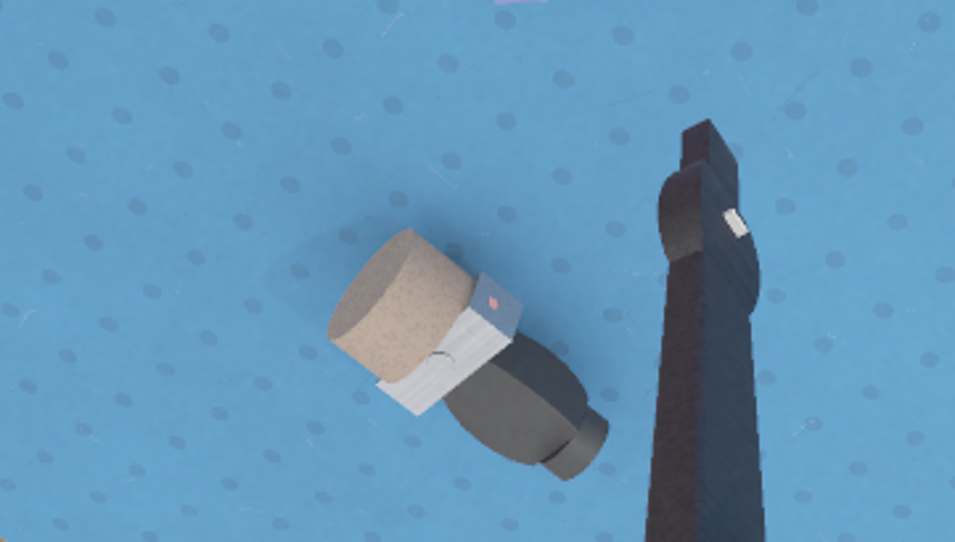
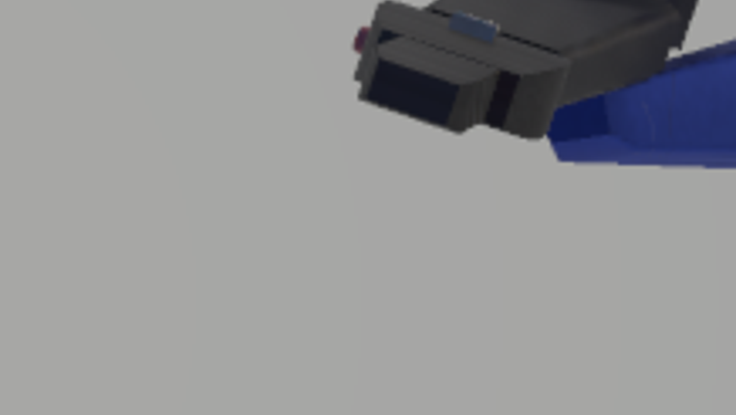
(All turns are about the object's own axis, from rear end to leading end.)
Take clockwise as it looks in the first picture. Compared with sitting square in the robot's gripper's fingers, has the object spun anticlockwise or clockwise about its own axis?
Anticlockwise
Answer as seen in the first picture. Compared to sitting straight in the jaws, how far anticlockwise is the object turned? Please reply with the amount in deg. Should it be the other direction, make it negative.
29
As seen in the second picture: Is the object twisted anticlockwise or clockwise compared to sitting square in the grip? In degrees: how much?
29 degrees clockwise
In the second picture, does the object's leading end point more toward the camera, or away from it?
Toward
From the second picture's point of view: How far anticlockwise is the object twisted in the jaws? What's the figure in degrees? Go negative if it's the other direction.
-29
